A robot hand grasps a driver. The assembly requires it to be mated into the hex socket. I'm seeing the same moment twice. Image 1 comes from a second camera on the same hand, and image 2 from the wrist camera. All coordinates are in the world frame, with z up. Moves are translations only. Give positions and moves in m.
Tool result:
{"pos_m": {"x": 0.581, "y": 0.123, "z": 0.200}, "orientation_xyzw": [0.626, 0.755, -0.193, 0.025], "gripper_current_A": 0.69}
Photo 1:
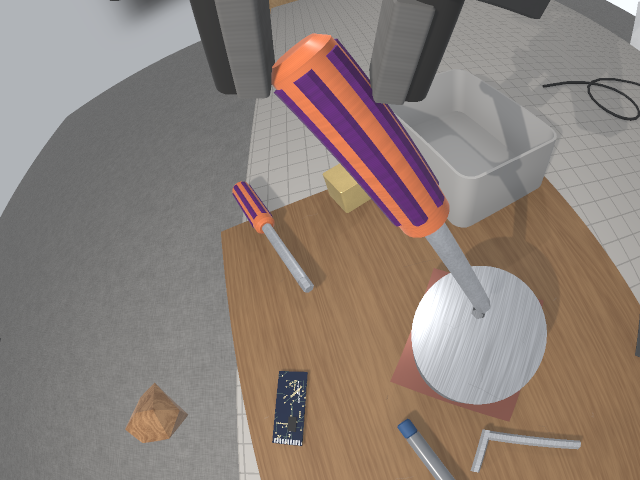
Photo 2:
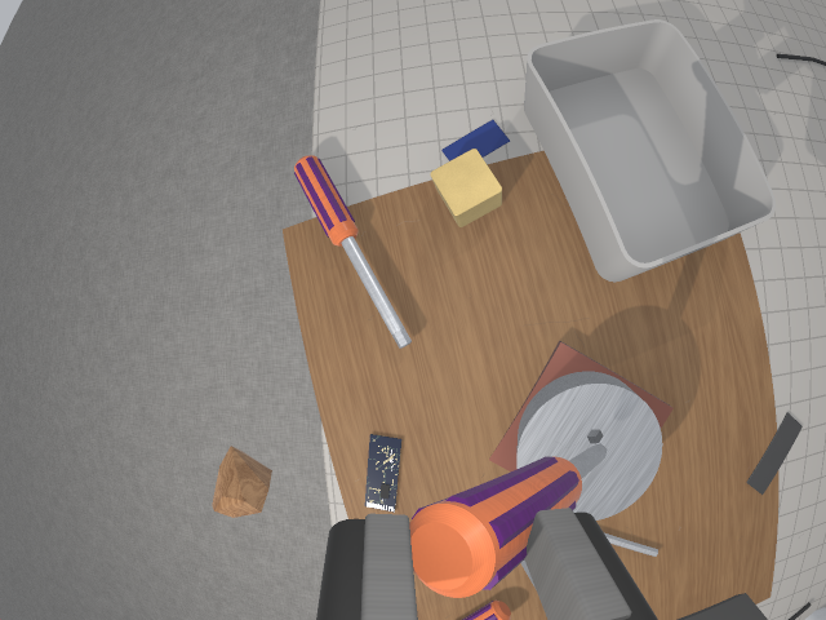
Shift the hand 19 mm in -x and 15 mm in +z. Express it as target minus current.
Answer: {"x": -0.019, "y": 0.000, "z": 0.015}

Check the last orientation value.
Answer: [0.626, 0.755, -0.193, 0.025]
